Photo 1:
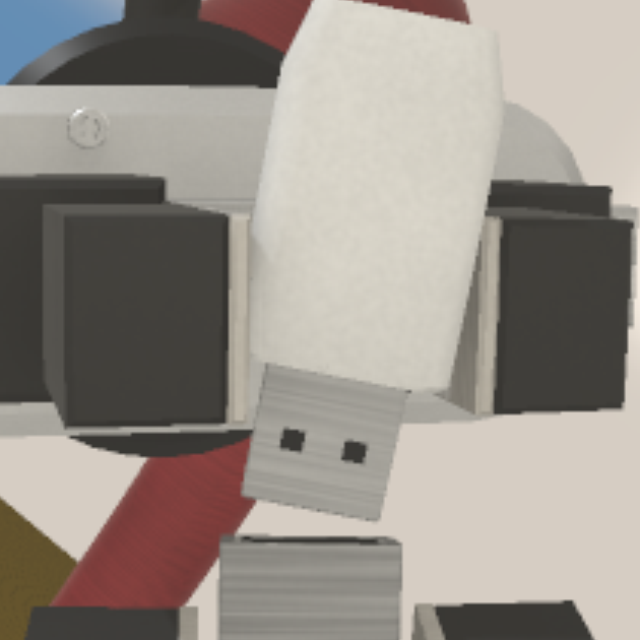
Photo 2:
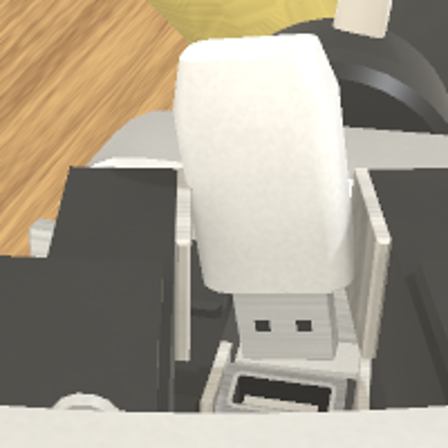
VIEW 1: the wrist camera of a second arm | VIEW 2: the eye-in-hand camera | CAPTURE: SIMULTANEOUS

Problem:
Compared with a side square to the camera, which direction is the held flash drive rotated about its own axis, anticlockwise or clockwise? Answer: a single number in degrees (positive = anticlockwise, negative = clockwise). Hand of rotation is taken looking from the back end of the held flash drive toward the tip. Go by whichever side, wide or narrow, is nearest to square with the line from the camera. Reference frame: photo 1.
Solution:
4
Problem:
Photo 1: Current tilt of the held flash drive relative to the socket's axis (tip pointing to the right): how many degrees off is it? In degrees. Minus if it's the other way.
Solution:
-10
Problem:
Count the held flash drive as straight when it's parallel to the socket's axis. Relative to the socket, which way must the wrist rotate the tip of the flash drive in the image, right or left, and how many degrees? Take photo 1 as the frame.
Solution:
Right, 10 degrees
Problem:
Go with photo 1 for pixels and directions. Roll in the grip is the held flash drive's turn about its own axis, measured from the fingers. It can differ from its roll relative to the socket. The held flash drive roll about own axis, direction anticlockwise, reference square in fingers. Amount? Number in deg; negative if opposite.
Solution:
-15
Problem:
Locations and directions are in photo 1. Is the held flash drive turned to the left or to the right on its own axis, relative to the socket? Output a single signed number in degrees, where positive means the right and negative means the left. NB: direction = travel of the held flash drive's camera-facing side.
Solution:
0
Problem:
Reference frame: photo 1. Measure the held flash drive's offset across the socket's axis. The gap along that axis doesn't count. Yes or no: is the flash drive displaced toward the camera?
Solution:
Yes
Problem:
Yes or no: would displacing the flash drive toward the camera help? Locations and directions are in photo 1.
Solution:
No
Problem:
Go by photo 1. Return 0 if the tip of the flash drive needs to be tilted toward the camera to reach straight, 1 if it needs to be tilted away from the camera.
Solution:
0
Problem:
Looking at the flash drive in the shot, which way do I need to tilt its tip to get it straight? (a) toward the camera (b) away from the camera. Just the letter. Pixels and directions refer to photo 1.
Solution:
a
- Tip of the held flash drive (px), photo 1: (309, 503)
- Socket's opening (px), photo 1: (309, 540)
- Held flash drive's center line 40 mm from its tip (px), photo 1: (401, 40)
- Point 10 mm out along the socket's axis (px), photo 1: (311, 429)
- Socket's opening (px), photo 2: (282, 395)
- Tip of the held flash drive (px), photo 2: (291, 350)
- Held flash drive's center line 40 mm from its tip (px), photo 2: (251, 64)
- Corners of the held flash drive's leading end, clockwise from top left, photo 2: (250, 339), (339, 340), (334, 361), (242, 359)
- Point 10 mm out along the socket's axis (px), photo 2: (284, 347)
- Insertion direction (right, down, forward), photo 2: [0.02, 0.88, 0.48]
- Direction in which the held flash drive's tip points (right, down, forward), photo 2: [0.15, 0.95, 0.26]
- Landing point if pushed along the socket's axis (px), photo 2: (290, 367)
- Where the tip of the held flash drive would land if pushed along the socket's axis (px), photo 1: (308, 545)
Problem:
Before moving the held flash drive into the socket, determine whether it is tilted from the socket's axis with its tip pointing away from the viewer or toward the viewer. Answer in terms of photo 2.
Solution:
Toward
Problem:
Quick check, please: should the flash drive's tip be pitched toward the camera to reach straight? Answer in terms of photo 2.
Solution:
No
